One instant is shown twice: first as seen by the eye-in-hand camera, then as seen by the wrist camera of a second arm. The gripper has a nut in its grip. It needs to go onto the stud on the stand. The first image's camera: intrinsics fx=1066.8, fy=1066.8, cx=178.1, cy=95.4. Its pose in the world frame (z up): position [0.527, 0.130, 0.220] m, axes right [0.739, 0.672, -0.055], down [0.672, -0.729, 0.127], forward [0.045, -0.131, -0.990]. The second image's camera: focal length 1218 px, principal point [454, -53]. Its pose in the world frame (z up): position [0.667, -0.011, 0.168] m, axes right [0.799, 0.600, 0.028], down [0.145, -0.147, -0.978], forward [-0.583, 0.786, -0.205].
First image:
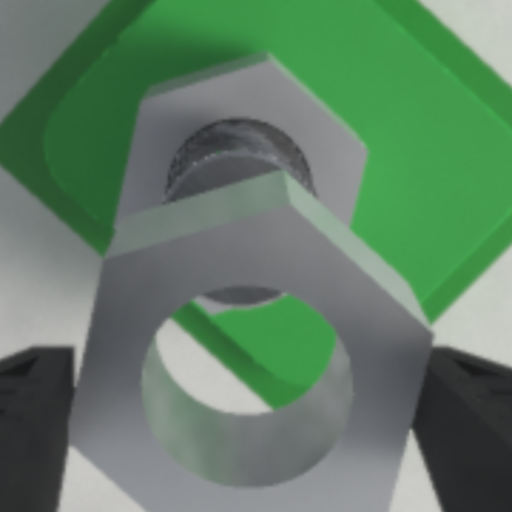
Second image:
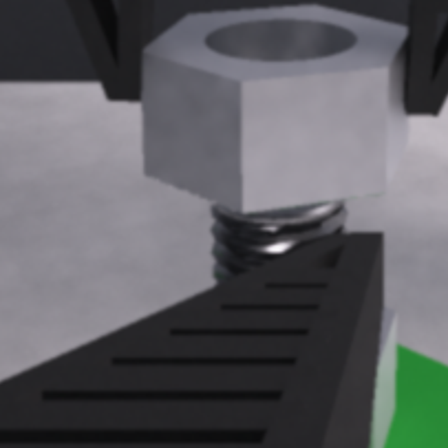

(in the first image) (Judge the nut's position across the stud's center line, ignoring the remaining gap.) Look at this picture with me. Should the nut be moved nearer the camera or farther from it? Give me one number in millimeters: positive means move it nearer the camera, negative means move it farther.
+8.9 mm
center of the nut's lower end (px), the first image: [245, 327]
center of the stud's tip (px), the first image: [239, 231]
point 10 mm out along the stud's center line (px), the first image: [240, 254]
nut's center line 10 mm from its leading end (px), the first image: [246, 361]
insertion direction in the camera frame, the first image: [0.06, -0.13, 0.99]
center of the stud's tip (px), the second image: [279, 188]
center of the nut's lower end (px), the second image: [281, 159]
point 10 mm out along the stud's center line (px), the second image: [279, 122]
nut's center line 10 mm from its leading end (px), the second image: [281, 89]
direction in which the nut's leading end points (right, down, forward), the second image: [-0.03, 0.98, 0.21]
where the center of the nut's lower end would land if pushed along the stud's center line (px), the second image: [281, 214]
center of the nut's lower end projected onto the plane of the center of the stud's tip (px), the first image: [245, 304]
